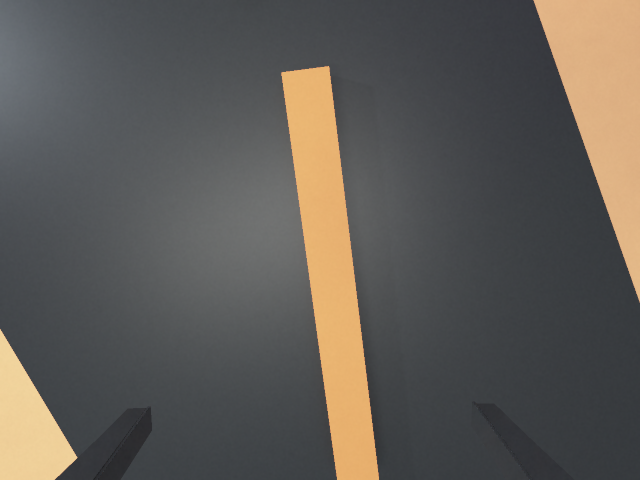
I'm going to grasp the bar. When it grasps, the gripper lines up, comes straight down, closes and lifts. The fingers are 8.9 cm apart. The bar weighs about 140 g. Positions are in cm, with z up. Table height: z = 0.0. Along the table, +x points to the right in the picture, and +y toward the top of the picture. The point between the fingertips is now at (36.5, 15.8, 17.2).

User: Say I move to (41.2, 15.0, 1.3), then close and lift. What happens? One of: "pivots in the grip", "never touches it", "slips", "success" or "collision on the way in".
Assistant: collision on the way in

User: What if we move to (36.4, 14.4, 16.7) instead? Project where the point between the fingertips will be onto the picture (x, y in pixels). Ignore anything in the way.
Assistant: (310, 449)

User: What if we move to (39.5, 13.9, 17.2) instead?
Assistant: (417, 474)

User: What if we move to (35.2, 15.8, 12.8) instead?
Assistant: (277, 351)

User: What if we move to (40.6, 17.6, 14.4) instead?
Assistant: (430, 317)

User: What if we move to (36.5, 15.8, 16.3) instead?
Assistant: (312, 398)
